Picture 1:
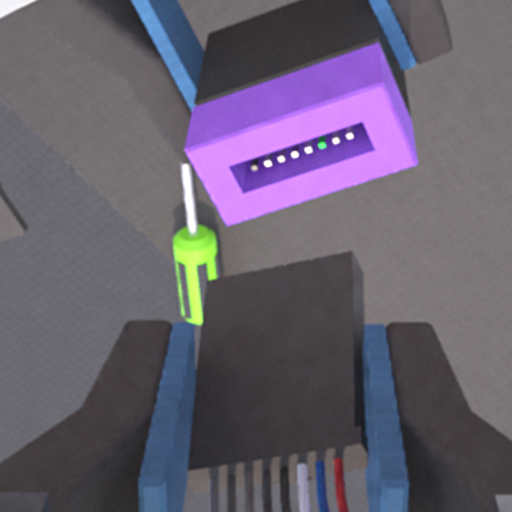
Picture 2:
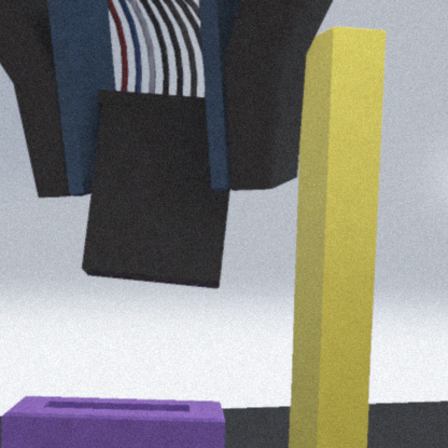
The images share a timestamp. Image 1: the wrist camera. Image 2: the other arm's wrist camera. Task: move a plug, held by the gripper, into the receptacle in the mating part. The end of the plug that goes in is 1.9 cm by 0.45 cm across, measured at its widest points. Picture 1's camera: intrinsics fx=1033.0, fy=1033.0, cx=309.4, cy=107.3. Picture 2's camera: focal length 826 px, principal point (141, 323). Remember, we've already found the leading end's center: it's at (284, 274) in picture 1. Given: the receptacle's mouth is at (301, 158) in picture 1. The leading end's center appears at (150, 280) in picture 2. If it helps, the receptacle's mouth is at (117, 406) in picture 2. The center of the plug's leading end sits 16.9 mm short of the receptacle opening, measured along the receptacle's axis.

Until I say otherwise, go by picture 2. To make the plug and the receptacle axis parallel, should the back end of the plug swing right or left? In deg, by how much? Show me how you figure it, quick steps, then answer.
Leading end at (150, 280)
20 mm back along its center line: (167, 140)
If it were straight, that would be at (153, 133)
The difference has a component of 14.6 px right
At about 7.19 px/mm, that's 14.6 / 7.19 = 2.0 mm
Its back end leans asin(2.0 / 20) = 6° that way, so its leading end points left
Final answer: 6° left
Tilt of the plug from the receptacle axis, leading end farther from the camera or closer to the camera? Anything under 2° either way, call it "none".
Closer
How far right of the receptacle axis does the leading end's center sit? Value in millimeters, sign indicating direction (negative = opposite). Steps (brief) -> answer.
Leading end at (150, 280), receptacle at (117, 406)
Gap along the axis ≈ 16.9 mm
Pushed straight in, it lands at (148, 400)
Its miss has a component of 31.1 px right
Scale that way ≈ 7.27 px/mm
Offset = 31.1 / 7.27 = 4.3 mm
Final answer: 4.3
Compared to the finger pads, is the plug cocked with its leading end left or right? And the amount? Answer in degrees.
1° left
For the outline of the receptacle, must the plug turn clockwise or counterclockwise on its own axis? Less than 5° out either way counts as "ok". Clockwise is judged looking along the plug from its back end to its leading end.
ok
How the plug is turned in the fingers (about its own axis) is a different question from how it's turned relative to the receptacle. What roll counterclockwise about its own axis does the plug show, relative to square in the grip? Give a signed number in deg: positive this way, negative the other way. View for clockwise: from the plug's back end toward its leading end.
20
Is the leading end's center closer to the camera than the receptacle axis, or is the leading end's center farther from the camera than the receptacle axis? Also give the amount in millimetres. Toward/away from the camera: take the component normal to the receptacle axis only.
4.6 mm farther
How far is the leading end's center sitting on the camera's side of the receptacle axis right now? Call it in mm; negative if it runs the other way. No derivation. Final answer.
-4.6
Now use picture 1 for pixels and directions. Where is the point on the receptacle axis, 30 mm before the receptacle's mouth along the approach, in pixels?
(297, 310)
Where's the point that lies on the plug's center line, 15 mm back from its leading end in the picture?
(279, 381)
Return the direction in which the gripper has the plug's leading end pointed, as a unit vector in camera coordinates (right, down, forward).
[0.02, -0.68, 0.73]
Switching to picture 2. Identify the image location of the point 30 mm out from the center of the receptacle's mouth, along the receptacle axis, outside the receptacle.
(121, 180)
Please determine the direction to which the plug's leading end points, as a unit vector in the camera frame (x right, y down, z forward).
[-0.12, 0.99, -0.10]
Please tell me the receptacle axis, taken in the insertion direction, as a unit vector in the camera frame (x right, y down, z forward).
[-0.02, 1.00, 0.08]
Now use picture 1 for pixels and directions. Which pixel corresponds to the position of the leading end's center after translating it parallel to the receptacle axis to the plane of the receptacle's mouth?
(288, 194)
